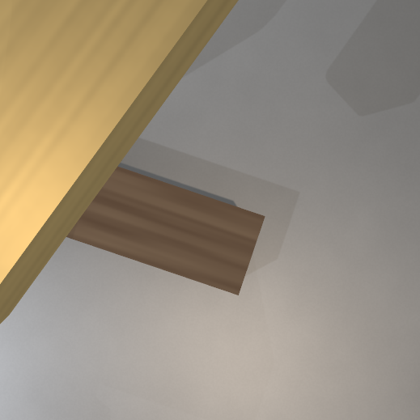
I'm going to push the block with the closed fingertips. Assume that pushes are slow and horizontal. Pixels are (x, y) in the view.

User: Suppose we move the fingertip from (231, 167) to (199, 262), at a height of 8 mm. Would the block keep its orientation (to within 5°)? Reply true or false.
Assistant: false
